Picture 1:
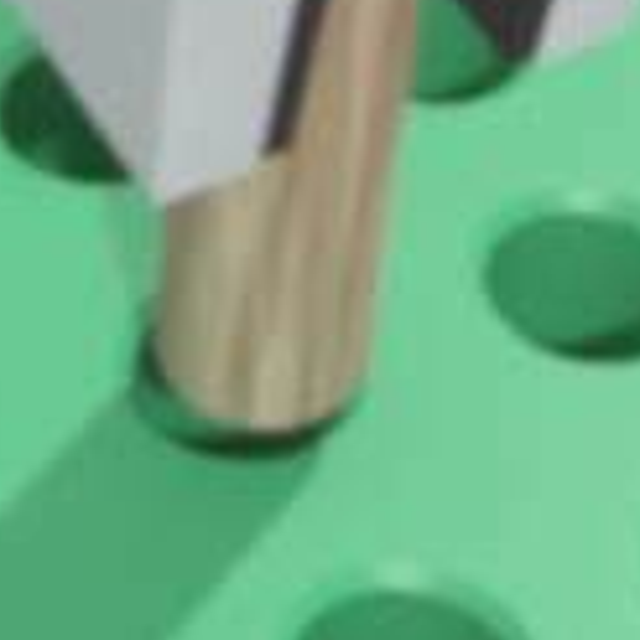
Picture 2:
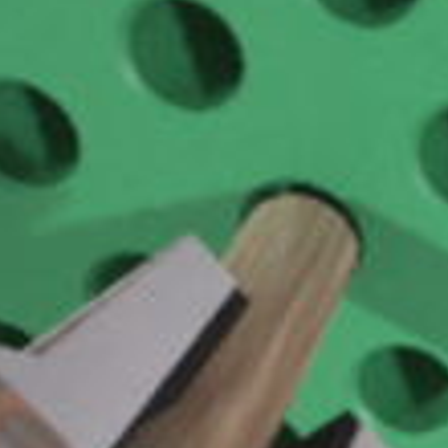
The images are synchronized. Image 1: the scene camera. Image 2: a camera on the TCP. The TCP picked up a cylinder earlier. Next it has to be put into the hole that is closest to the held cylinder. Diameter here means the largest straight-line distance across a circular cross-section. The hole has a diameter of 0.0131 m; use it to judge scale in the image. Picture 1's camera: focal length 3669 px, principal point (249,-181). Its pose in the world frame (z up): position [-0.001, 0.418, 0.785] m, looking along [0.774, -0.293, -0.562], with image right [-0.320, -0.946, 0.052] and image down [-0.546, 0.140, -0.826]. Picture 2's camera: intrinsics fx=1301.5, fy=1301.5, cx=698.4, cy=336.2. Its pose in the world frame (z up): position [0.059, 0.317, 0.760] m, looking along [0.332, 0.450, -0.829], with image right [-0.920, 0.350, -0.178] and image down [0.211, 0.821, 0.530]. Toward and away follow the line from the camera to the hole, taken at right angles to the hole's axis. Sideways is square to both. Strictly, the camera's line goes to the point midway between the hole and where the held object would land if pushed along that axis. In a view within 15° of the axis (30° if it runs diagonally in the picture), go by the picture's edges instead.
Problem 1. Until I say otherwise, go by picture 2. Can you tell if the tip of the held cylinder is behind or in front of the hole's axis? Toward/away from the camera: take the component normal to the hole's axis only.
In front
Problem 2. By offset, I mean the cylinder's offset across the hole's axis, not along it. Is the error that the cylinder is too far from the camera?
No
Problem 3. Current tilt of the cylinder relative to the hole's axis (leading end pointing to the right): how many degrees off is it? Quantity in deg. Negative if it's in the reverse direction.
-5
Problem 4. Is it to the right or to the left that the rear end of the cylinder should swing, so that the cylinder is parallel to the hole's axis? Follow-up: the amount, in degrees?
Left, 5°
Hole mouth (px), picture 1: (240,365)
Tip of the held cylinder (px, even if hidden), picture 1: (261,356)
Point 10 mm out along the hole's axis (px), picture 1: (255,250)
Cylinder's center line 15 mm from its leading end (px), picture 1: (278,195)
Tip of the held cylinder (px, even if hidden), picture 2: (304,239)
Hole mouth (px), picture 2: (301,237)
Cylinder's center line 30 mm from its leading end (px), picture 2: (224,383)
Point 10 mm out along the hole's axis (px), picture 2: (269,276)
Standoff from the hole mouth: 2.7 mm
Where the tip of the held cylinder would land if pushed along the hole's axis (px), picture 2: (312,229)
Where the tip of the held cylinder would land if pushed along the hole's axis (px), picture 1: (257,387)
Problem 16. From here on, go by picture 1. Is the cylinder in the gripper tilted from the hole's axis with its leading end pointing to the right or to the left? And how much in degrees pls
Right, 1°
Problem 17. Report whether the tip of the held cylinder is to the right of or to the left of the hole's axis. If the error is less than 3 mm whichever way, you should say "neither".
neither
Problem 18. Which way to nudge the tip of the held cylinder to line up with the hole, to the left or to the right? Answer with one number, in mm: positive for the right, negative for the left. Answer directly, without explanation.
-1.2
